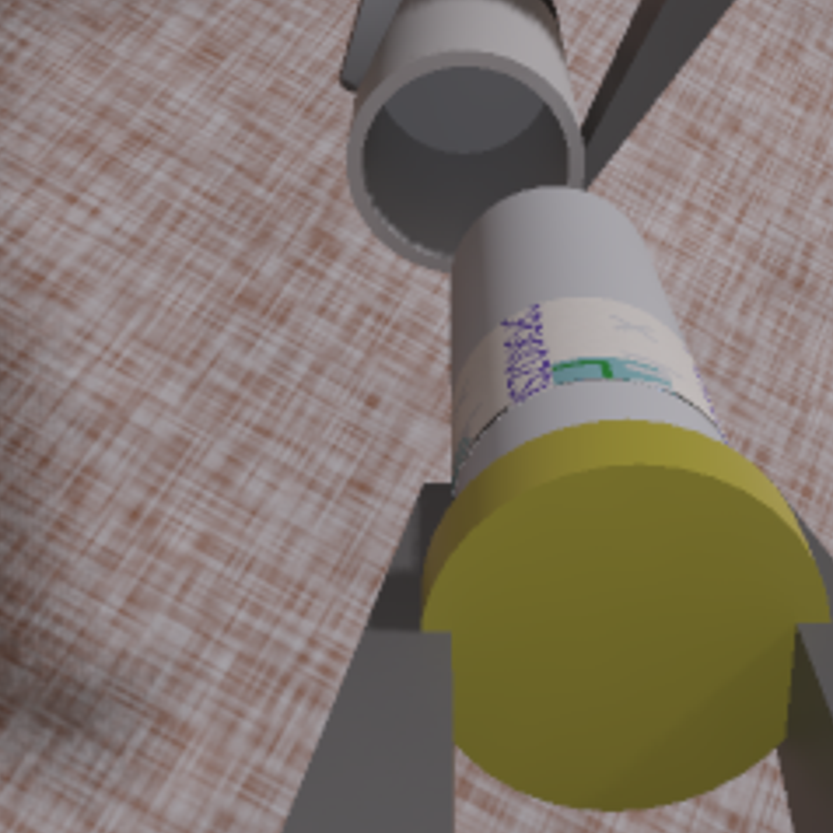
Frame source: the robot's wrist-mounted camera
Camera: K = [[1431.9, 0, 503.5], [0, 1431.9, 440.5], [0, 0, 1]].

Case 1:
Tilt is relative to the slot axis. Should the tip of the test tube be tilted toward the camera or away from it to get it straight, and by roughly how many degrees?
Toward the camera, 8°

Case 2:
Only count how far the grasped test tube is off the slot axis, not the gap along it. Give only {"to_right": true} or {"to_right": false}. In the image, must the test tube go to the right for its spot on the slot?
{"to_right": false}

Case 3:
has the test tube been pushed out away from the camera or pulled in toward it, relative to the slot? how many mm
pushed out away from the camera, 13.4 mm
